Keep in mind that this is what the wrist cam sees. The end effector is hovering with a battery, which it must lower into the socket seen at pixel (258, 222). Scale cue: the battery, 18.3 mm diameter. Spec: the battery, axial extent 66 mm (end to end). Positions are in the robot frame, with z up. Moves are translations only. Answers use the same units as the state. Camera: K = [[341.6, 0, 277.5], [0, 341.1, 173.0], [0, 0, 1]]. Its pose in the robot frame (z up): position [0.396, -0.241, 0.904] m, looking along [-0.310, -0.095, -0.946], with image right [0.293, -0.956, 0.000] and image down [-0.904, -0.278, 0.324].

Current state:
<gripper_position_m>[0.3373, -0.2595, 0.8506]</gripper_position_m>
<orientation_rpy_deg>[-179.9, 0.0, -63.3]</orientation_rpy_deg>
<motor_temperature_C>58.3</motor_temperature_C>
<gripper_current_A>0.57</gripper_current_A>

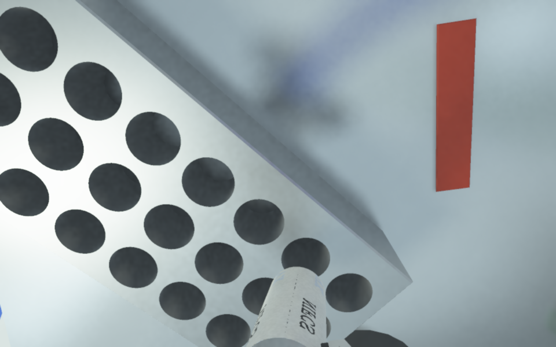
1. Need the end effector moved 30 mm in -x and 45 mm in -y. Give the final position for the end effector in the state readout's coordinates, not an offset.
[0.3073, -0.3045, 0.8506]
